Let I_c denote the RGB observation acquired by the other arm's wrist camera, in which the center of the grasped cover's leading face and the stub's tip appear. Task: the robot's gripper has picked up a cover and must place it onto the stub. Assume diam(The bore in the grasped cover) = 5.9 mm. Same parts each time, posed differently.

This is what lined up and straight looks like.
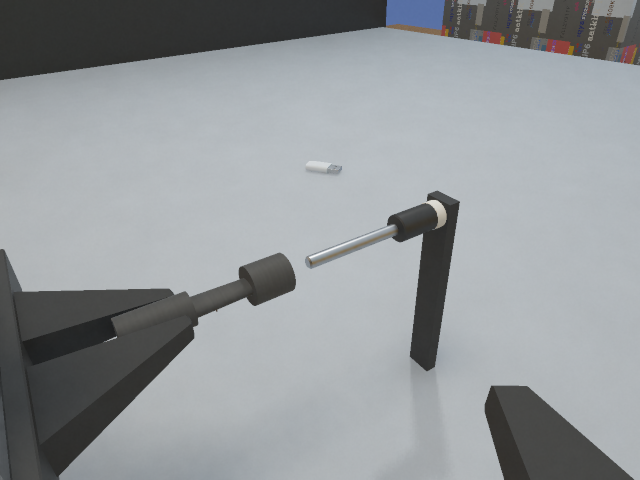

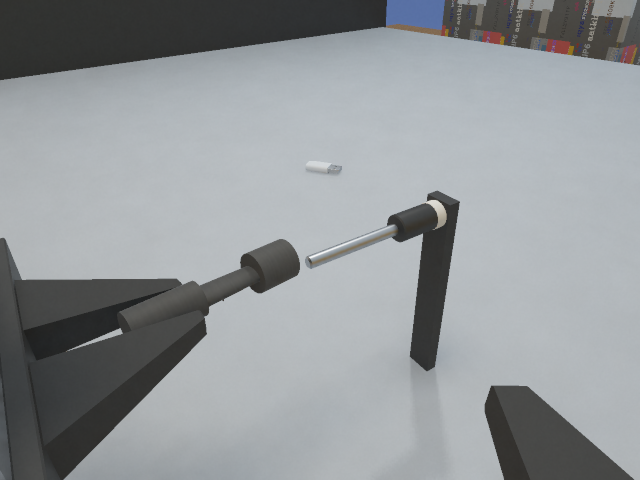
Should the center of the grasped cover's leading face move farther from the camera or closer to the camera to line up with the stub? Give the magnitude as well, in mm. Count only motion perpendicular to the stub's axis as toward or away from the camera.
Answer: 2.5 mm farther
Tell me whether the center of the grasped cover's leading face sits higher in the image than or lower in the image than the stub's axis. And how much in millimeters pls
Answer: 4.8 mm higher
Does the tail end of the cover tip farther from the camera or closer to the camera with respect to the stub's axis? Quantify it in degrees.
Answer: 9° closer
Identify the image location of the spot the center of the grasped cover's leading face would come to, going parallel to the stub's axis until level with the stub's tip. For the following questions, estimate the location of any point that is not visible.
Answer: (305, 251)
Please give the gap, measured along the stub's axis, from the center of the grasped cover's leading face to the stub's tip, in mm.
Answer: 8.4

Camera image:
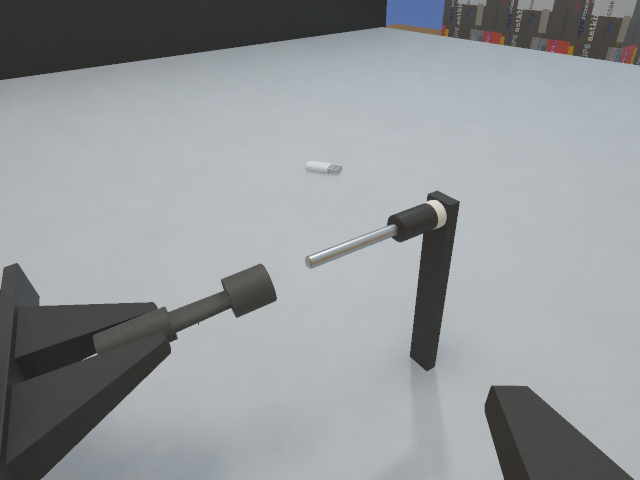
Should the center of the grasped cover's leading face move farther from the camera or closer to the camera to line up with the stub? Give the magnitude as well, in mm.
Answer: 2.6 mm closer
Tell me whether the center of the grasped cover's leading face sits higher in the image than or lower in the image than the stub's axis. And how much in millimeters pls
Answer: 1.4 mm lower
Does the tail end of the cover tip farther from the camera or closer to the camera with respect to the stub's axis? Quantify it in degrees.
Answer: 11° farther
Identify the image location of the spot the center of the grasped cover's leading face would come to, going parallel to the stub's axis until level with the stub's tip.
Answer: (306, 267)
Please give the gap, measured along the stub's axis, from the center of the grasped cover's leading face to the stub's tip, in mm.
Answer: 17.3

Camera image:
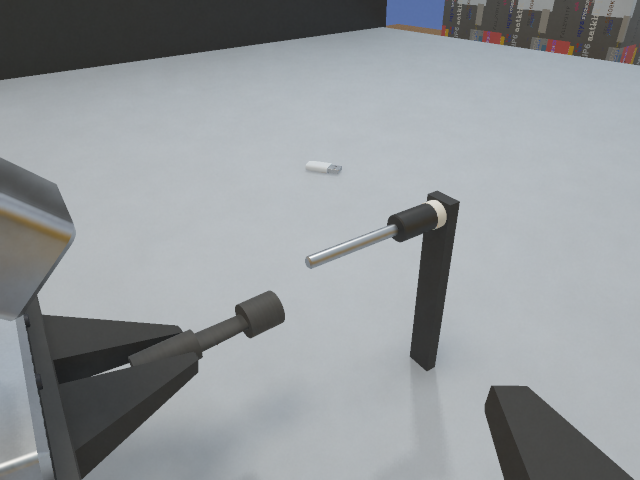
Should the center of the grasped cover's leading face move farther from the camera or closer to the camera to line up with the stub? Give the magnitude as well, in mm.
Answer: 32.0 mm closer
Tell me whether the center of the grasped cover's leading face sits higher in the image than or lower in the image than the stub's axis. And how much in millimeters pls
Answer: 12.1 mm lower
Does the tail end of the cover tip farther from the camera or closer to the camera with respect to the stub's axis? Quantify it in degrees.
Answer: 2° closer
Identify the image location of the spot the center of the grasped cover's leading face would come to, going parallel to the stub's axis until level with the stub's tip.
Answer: (290, 300)
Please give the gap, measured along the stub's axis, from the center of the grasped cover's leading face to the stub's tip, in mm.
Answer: 7.8

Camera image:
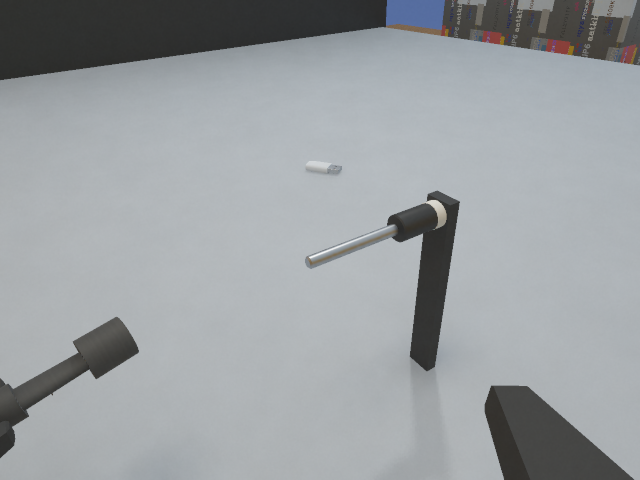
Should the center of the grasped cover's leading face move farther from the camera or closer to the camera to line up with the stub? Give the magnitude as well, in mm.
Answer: 21.1 mm closer
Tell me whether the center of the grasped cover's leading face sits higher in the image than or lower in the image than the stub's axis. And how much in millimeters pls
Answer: 0.6 mm lower
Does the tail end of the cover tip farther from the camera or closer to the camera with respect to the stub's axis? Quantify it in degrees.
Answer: 4° closer
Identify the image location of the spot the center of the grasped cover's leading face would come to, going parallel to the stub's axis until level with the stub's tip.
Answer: (289, 271)
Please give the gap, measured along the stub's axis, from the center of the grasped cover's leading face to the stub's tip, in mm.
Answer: 70.0

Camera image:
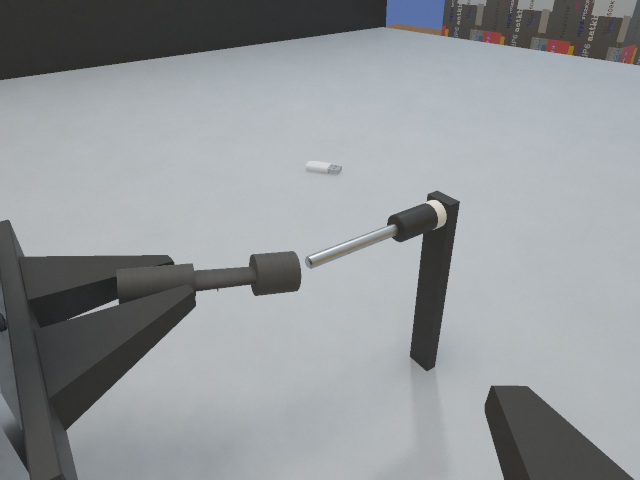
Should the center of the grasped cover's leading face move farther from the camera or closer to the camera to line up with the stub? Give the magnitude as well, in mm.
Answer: 1.3 mm farther
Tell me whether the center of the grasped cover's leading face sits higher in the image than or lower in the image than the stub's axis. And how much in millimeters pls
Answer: 1.1 mm lower
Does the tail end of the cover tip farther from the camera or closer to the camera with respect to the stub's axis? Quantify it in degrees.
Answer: 5° farther
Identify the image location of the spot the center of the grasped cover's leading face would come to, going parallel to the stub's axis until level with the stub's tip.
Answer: (309, 265)
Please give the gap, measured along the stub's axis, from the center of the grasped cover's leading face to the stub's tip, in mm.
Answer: 6.9

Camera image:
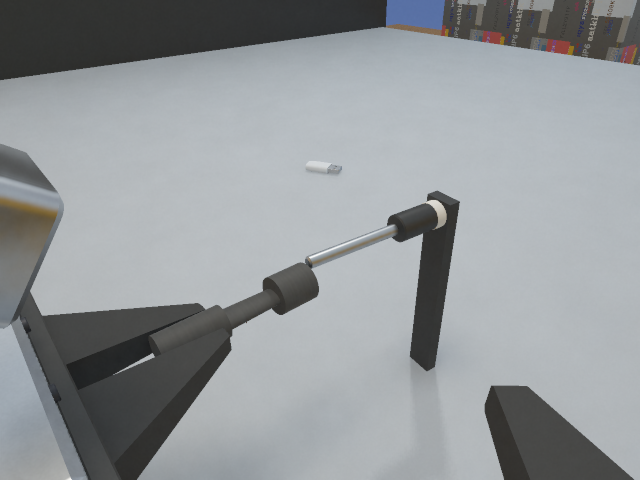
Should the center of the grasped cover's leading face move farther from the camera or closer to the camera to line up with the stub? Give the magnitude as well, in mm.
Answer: 4.2 mm closer
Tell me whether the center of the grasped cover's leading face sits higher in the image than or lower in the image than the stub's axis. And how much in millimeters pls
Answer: 6.3 mm lower
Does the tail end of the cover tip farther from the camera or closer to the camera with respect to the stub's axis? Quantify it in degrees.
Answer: 5° closer
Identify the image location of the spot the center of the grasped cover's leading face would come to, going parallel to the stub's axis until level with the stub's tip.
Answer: (309, 279)
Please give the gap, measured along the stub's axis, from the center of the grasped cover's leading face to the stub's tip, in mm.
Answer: 0.9

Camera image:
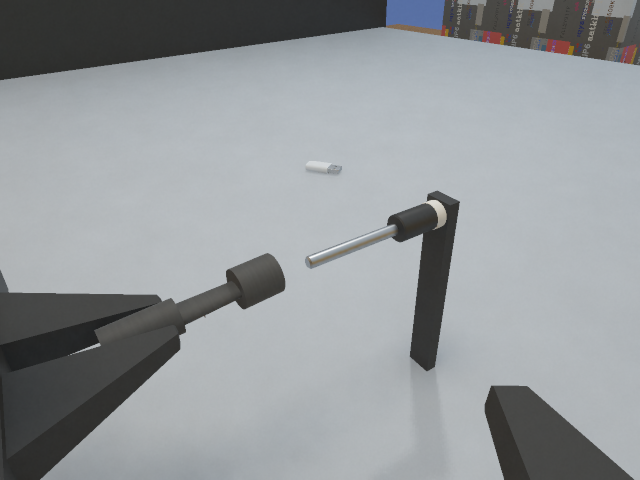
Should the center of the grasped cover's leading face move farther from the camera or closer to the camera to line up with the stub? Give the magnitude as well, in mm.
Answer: 3.1 mm farther
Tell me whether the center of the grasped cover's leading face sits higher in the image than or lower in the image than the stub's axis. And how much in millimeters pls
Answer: 1.3 mm higher
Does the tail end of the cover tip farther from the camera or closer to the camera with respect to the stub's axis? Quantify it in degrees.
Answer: 0°
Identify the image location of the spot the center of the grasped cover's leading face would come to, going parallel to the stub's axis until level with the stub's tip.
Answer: (309, 259)
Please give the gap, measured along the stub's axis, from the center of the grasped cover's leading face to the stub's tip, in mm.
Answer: 15.6
